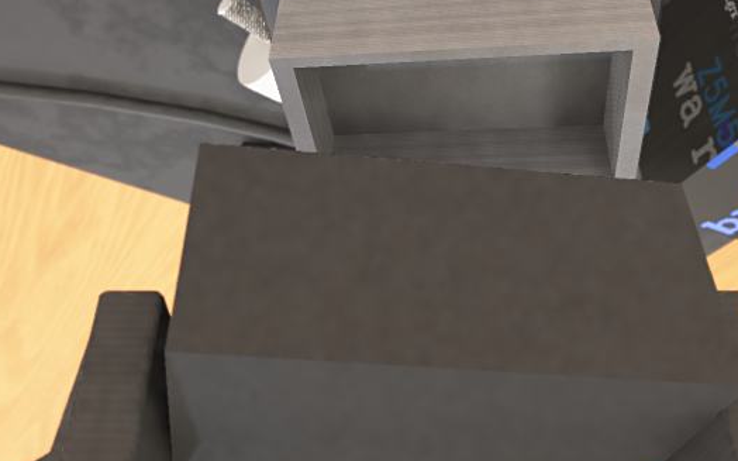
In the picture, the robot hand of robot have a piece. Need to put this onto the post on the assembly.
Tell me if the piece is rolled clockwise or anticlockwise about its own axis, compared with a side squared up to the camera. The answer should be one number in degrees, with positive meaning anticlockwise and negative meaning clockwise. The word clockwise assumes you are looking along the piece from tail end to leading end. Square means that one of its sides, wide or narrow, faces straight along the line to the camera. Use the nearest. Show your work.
Across its leading end, its midline runs from (200, 234) to (622, 265)
Square to the camera, that would run from (205, 260) to (634, 240)
So it's rolled about 13° clockwise
Final answer: -13
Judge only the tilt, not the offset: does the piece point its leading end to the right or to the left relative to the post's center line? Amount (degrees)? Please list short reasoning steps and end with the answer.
Leading end at (416, 250)
20 mm back along its center line: (424, 390)
If it were straight, that would be at (414, 391)
The difference has a component of 10.6 px to the right
At about 8.12 px/mm, that's 10.6 / 8.12 = 1.3 mm
Its tail end leans asin(1.3 / 20) = 4° that way, so its leading end points to the left
Final answer: 4 degrees left
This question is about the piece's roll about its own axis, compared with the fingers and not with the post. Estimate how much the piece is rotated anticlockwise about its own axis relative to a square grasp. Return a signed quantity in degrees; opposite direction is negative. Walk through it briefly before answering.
Across its leading end, its midline runs from (200, 234) to (622, 265)
Square in the fingers, that would run from (202, 250) to (630, 250)
So it's rolled about 8° clockwise
Final answer: -8
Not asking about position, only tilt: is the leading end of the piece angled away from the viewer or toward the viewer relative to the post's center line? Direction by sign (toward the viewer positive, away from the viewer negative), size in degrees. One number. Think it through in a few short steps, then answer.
Leading end at (416, 250)
20 mm back along its center line: (424, 390)
If it were straight, that would be at (414, 391)
The difference has a component of 0.5 px toward the viewer
At about 3.33 px/mm, that's 0.5 / 3.33 = 0.2 mm
Its tail end leans asin(0.2 / 20) = 1° that way, so its leading end points away from the viewer
Final answer: -1
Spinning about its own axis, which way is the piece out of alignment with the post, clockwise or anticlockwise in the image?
It's out clockwise.
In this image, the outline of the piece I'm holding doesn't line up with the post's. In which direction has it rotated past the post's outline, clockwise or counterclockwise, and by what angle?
Clockwise, 16°.
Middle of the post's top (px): (463, 129)
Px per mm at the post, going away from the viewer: 4.1
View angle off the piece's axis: 58 degrees
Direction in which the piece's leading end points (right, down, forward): [0.00, -0.72, 0.69]
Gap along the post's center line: 22.2 mm
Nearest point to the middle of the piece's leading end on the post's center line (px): (467, 251)
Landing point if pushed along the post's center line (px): (418, 128)
